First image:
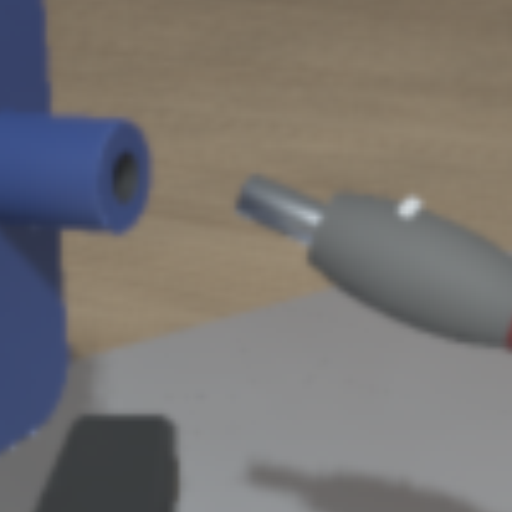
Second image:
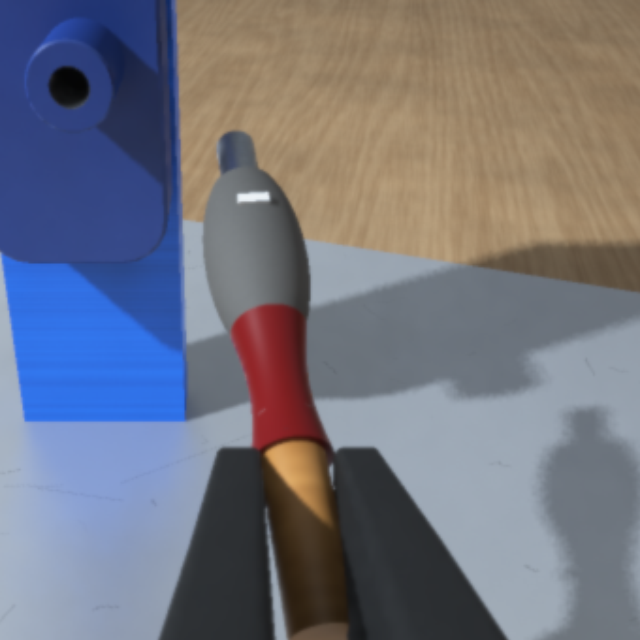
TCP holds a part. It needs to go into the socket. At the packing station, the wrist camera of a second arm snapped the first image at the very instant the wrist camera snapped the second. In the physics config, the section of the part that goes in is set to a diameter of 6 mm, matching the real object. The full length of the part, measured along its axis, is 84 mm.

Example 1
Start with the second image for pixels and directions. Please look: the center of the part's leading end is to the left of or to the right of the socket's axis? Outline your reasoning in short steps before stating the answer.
Tip at (234, 145), socket at (69, 87)
Gap along the axis ≈ 3.0 mm
Pushed straight in, it lands at (234, 140)
Its miss has a component of 173.5 px right
Scale that way ≈ 6.45 px/mm
Offset = 173.5 / 6.45 = 26.9 mm
Answer: Right
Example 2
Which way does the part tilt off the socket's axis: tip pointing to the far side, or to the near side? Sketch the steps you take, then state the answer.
Tip at (234, 145)
50 mm back along its center line: (280, 392)
If it were straight, that would be at (235, 273)
The difference has a component of 115.7 px to the far side
At about 7.52 px/mm, that's 115.7 / 7.52 = 15.4 mm
Its tail end leans asin(15.4 / 50) = 18° that way, so its tip points to the near side
Answer: Near side
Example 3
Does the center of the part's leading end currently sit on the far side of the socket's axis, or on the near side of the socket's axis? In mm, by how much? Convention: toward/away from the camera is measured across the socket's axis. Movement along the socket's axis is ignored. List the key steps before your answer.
The second image: tip at (234, 145), socket at (69, 87)
The first image: tip at (244, 193), socket at (125, 177)
Let g be the gap along the axis, d the offset away from the second image's camera, and s the offset to the right in the second image
s ≈ 26.9 mm
In the second image it looks -6.7 mm out along the axis: 0.27 g + 0.92 d - 0.29 s = -6.7
In the first image it looks 15.7 mm out along the axis: 0.87 g - 0.01 d + 0.49 s = 15.7
Solving: g = 2.9 mm, d = 0.3 mm
Answer: Far side, 0.3 mm
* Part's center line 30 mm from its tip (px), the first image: (453, 284)
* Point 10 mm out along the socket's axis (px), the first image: (198, 183)
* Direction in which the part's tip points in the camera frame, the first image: [-0.89, -0.41, 0.19]
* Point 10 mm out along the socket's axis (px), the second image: (59, 104)
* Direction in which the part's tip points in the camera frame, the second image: [-0.11, -0.82, 0.57]
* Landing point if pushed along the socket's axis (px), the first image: (224, 191)
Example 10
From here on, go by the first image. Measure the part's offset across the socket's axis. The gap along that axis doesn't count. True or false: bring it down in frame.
False
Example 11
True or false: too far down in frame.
True
